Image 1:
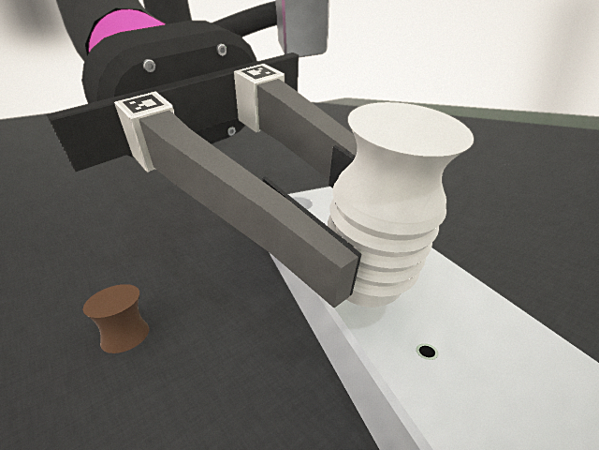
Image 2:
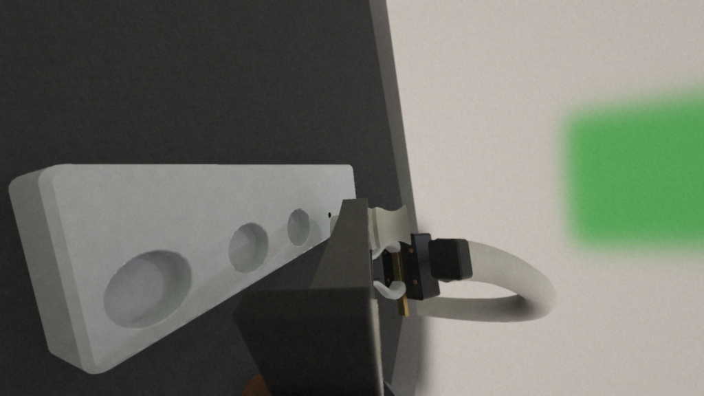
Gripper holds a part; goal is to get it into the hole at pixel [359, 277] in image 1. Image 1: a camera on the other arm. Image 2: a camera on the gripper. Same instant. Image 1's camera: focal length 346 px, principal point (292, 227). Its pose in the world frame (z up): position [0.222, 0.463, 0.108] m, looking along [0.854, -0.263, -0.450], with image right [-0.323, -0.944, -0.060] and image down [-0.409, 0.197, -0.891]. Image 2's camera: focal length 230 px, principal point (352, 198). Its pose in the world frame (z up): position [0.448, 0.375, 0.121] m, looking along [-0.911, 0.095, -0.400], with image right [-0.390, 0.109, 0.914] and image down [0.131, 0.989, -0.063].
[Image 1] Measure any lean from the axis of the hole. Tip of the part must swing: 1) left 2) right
2

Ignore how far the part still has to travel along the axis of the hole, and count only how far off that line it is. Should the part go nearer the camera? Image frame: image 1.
No

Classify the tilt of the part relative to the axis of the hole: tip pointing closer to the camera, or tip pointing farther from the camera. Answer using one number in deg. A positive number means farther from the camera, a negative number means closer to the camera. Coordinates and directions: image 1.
12
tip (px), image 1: (365, 277)
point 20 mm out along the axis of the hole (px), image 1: (360, 233)
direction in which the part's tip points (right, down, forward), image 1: [-0.06, 0.76, 0.65]
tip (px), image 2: (334, 232)
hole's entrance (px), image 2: (300, 227)
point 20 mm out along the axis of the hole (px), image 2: (325, 227)
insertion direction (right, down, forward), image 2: [-0.91, 0.06, 0.40]
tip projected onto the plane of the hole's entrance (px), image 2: (316, 232)
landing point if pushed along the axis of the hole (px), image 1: (363, 313)
